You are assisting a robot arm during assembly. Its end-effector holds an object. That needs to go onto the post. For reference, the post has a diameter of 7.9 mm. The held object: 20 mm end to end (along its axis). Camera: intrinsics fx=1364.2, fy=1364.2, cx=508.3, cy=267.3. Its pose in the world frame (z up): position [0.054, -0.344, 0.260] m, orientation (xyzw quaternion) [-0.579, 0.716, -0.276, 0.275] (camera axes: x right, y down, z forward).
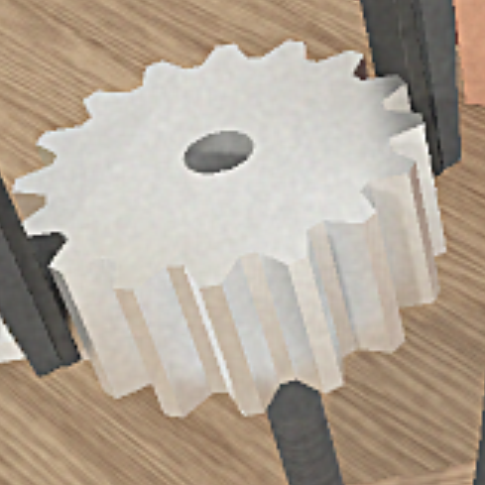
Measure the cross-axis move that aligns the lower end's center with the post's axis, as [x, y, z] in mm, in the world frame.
[0.0, 0.0, 0.0]
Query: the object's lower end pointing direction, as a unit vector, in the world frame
[-0.06, -0.03, -1.00]
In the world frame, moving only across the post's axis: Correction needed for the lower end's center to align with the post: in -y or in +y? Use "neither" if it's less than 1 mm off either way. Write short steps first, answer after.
Move right ≈ 0.0 mm, along [0.14, -0.99, 0.00]
Move away from the camera ≈ 0.0 mm, along [0.99, 0.14, 0.00]
y: 0.0 × -0.99 + 0.0 × 0.14 = 0.0 mm
=> neither
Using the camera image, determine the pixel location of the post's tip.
[292, 399]
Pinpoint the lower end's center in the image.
[257, 276]
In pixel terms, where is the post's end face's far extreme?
[286, 379]
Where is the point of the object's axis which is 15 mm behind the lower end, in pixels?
[228, 183]
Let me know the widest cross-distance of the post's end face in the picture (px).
57 px
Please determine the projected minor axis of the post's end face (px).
42 px
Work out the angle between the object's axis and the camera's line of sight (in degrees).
51°
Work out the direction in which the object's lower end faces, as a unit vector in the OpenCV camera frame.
[0.11, 0.75, 0.65]
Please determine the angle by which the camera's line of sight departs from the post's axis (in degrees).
42°
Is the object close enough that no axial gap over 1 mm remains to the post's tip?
no
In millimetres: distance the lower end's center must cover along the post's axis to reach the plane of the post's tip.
24.4 mm
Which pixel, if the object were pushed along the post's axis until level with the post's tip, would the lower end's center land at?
[292, 399]
